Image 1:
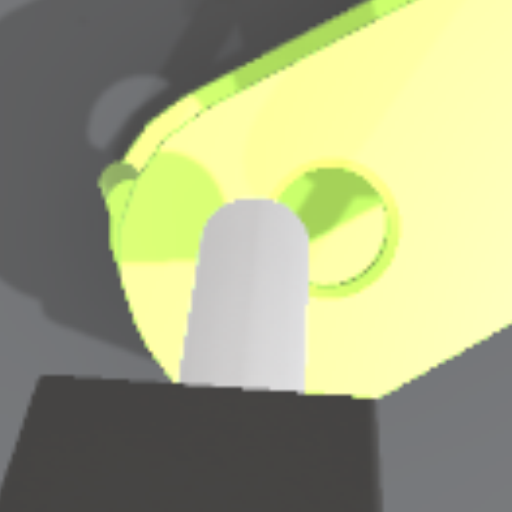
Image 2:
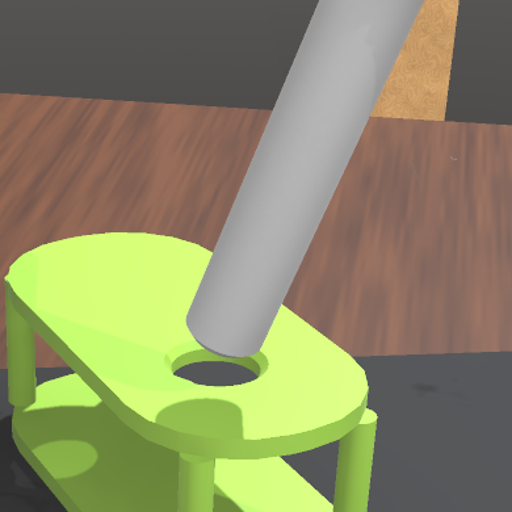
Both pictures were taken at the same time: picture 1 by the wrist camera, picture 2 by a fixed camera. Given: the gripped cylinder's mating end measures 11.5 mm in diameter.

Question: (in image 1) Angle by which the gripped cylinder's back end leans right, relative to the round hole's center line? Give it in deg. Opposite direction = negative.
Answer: -9
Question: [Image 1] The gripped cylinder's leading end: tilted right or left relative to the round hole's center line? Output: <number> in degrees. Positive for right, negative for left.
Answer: +9
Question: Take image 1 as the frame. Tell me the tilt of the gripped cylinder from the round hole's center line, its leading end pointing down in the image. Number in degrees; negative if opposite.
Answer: -17
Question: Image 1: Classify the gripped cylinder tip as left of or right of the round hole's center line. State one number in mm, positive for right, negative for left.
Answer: -9.5
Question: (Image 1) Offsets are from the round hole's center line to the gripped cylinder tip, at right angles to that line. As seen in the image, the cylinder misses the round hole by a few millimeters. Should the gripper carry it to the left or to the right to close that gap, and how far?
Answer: To the right, 9.5 mm
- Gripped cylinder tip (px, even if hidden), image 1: (255, 241)
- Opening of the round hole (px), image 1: (331, 228)
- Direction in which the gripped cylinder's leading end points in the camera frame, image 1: [-0.02, -0.31, 0.95]
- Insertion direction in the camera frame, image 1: [-0.19, -0.01, 0.98]
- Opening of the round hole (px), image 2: (216, 361)
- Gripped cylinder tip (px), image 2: (220, 338)
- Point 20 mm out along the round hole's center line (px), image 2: (222, 237)
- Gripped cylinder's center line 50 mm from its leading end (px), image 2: (363, 17)
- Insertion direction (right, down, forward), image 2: [0.01, 0.86, 0.52]
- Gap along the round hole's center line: 8.6 mm
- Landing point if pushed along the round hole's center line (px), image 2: (218, 391)
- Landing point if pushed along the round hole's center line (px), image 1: (246, 231)
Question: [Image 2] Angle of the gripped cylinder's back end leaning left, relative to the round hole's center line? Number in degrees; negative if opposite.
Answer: -18
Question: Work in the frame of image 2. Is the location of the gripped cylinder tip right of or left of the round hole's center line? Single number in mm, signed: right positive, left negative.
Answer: +0.5
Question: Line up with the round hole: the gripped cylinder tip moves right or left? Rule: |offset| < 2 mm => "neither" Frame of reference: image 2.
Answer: neither
